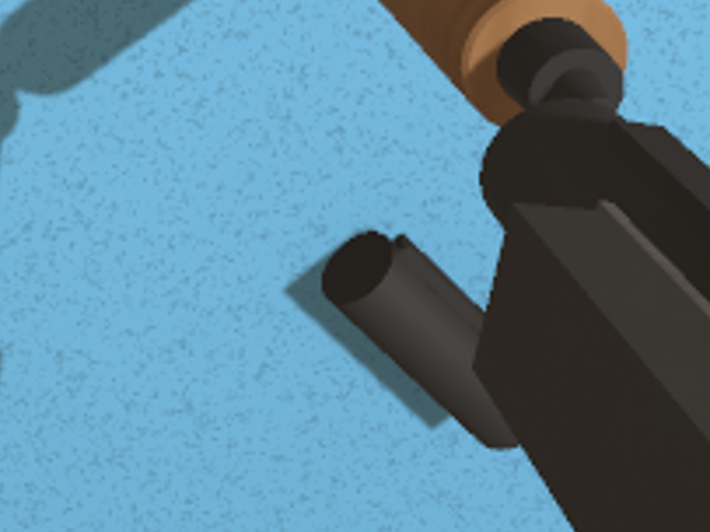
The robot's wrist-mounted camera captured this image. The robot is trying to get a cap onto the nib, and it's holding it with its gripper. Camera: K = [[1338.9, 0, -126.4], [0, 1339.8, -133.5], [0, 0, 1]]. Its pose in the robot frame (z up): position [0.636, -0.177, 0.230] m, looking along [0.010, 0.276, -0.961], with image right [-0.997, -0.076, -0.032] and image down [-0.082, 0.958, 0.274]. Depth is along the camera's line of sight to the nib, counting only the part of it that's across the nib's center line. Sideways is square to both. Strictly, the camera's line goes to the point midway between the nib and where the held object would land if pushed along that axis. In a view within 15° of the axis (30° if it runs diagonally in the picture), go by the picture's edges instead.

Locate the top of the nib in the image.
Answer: (599, 112)
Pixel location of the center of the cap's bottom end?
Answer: (558, 168)
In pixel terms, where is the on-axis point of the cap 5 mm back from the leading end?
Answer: (581, 193)
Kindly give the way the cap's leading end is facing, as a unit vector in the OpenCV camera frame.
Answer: [0.03, -0.29, 0.96]
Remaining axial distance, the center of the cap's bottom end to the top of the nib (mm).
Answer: 2 mm
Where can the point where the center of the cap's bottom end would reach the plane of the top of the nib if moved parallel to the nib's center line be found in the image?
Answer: (549, 158)
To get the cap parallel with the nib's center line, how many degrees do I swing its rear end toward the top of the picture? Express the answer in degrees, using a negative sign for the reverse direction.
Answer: 1
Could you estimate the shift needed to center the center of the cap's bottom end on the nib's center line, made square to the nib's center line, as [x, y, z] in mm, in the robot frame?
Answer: [-3.9, -5.7, 0.0]
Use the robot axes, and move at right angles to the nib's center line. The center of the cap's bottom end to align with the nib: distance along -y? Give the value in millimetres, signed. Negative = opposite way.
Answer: 6
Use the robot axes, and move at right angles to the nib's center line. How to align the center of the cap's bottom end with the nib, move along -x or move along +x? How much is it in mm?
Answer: -x, 4 mm
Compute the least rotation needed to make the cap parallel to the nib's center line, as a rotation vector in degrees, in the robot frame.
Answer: [1, 0, 0]
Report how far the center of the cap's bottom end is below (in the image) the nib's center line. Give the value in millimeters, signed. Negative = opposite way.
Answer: 7
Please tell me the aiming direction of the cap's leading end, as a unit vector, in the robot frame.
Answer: [0.00, -0.01, -1.00]
